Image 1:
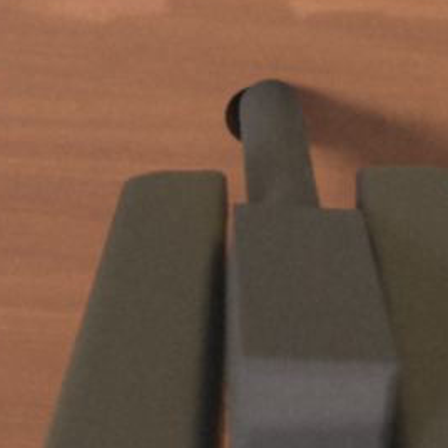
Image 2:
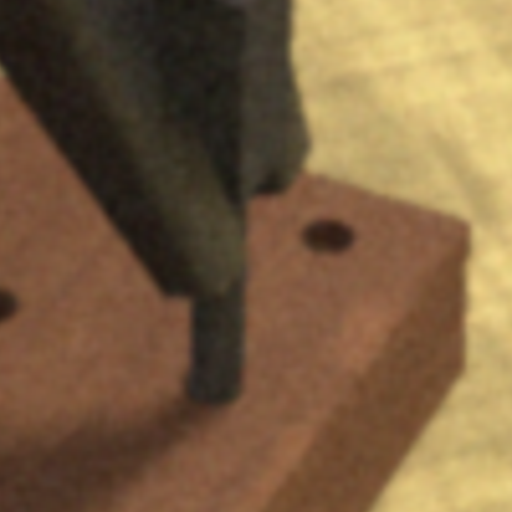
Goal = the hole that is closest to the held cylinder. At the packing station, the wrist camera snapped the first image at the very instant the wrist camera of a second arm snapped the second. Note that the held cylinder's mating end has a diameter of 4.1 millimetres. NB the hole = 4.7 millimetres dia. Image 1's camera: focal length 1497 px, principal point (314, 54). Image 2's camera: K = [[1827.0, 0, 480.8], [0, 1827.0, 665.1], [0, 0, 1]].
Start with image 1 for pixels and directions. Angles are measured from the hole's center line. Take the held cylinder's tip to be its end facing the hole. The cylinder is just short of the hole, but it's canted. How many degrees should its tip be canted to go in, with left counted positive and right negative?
-3°
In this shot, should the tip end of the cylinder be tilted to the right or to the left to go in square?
It should be tilted to the right.
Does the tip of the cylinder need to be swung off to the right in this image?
Yes.
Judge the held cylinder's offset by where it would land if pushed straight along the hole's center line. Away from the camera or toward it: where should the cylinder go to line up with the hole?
Away from it
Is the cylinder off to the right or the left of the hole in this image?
The right
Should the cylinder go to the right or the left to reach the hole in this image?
The left
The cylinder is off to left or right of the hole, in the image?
Right
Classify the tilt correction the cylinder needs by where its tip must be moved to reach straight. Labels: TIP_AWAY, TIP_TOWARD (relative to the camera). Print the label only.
TIP_TOWARD
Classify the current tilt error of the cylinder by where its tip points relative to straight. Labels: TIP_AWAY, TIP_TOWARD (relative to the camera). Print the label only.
TIP_AWAY
